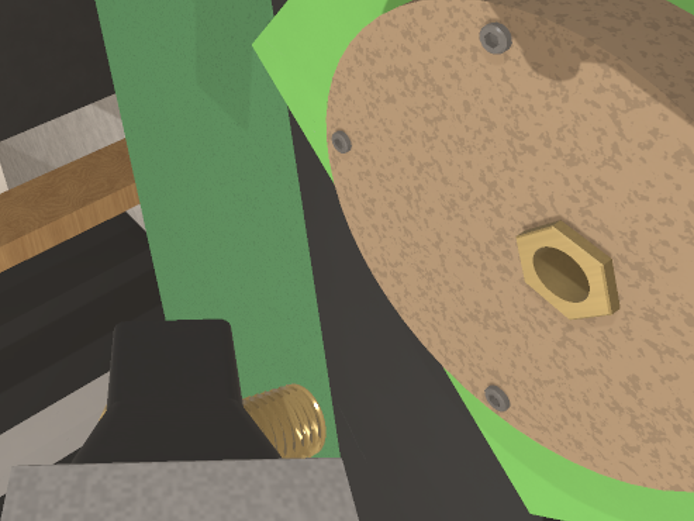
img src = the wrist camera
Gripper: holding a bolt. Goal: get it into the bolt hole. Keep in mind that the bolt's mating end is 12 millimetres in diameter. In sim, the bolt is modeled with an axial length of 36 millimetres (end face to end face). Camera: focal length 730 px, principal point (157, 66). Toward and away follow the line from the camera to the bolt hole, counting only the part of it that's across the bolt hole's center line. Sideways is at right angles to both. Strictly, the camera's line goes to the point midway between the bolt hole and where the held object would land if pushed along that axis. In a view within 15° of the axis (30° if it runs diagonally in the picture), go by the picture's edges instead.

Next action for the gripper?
Tilt the bolt's rear end 10 degrees toward the bottom of the picture and 20 degrees away from the viewer, pivoting on its tip. Shift the bolt 5 mm toward the bottom of the picture and 9 mm away from the viewer. Then push it straight in.

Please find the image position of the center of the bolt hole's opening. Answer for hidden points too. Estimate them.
(560, 274)

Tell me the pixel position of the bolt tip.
(303, 418)

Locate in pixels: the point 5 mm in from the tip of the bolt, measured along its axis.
(282, 425)

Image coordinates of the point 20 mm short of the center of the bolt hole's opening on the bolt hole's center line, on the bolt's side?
(499, 318)

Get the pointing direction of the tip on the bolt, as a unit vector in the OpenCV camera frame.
[0.85, 0.00, 0.53]

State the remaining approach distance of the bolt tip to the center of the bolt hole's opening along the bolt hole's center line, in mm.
72 mm

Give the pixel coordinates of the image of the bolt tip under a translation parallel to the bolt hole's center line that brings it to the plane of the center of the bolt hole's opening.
(564, 237)

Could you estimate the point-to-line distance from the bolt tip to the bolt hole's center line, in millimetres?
11 mm

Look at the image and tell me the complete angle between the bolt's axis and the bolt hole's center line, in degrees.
22 degrees
